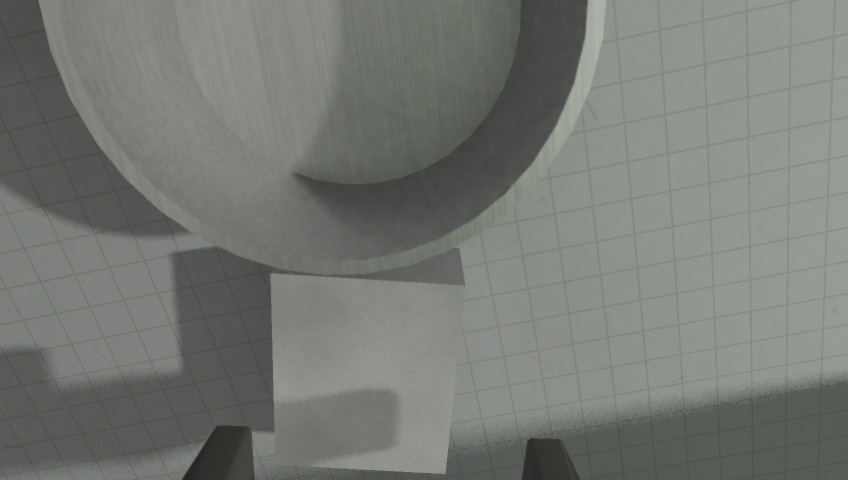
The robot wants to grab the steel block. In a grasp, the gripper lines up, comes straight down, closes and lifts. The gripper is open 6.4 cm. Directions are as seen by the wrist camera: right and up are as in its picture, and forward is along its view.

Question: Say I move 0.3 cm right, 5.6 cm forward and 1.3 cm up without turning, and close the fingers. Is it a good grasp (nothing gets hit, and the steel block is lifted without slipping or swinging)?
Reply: No

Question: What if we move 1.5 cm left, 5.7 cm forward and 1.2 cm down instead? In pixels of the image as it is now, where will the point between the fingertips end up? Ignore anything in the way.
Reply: (353, 436)

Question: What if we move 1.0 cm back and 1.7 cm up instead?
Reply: (386, 407)

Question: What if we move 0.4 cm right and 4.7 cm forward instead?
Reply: (410, 409)

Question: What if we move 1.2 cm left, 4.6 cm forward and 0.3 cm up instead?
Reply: (359, 400)

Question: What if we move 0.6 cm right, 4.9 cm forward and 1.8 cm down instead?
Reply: (417, 461)
